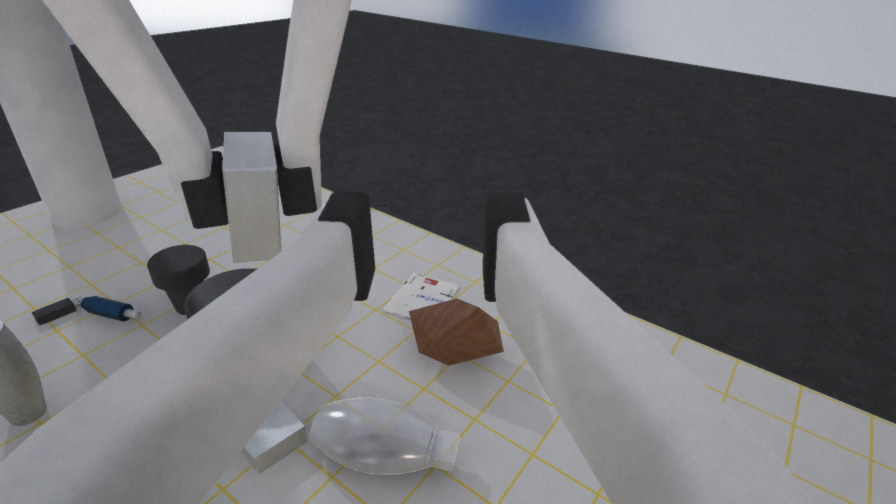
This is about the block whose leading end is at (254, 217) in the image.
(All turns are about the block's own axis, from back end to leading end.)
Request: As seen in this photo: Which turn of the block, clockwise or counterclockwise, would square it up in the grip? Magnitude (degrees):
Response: counterclockwise, 6.2°
